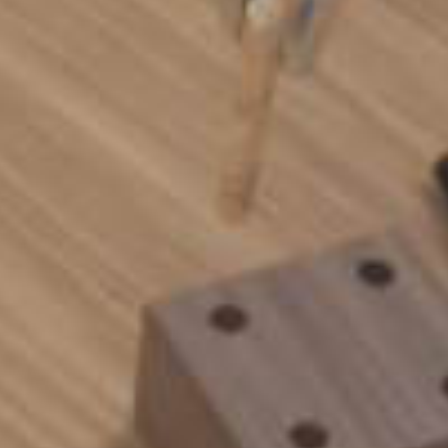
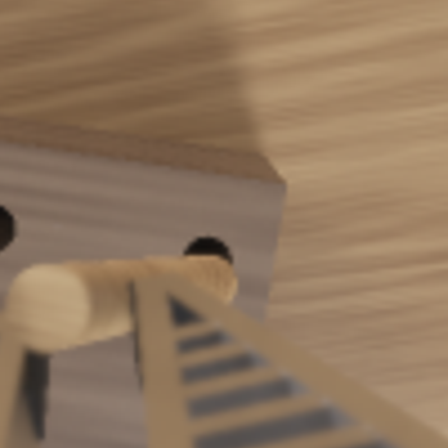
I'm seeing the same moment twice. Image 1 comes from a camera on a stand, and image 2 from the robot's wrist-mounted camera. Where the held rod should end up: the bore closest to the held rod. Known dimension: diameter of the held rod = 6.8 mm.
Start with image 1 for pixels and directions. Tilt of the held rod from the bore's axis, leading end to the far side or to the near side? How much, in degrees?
18° to the far side

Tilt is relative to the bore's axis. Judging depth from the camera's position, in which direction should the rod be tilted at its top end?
Away from the camera's position

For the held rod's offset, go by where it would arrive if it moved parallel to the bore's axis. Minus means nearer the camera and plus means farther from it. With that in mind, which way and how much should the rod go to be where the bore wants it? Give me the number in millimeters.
+4.0 mm
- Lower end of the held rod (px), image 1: (232, 209)
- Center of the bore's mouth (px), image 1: (228, 318)
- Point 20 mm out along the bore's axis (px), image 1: (237, 243)
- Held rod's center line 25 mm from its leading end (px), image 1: (243, 142)
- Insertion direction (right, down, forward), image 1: [-0.04, 0.75, 0.66]
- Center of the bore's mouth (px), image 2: (207, 261)
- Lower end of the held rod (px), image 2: (209, 282)
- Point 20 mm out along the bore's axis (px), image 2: (216, 291)
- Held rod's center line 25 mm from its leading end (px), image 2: (167, 289)
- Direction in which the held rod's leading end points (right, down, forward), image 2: [0.26, 0.10, 0.96]
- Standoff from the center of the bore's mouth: 32.4 mm
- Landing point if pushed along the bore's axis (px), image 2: (195, 234)
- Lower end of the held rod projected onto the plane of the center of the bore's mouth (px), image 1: (216, 332)

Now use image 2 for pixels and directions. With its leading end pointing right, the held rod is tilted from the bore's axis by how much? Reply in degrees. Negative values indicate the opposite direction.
14
